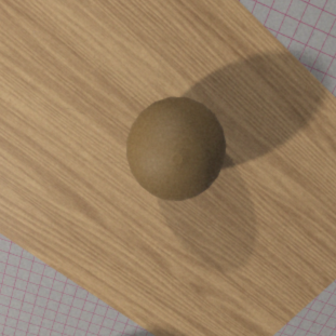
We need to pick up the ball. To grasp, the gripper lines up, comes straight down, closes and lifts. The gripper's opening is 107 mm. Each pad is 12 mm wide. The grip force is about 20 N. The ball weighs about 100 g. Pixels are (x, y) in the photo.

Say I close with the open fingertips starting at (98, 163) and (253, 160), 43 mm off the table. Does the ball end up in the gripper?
Yes
